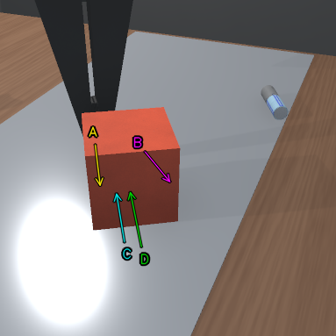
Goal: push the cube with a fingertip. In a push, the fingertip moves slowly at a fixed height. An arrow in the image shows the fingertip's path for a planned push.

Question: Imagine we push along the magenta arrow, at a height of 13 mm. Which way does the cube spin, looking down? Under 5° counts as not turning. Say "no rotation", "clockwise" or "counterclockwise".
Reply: clockwise
